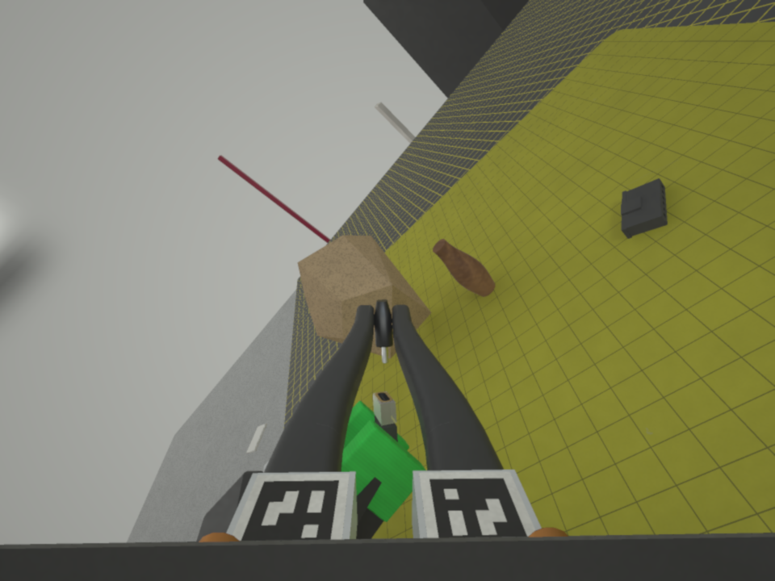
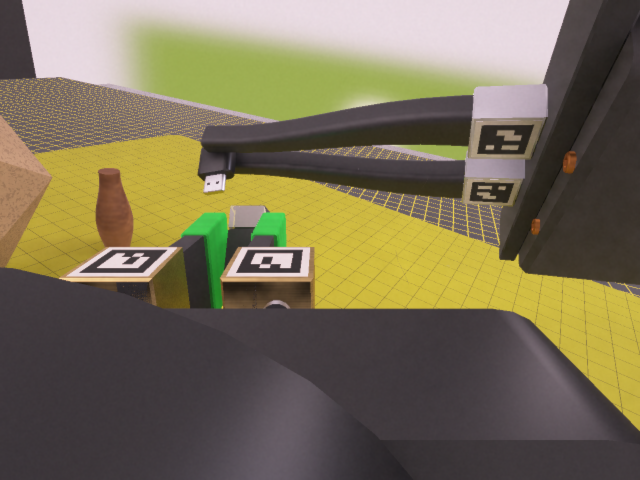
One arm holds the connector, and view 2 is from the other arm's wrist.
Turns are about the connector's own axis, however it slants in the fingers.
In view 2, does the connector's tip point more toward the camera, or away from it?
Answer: Toward
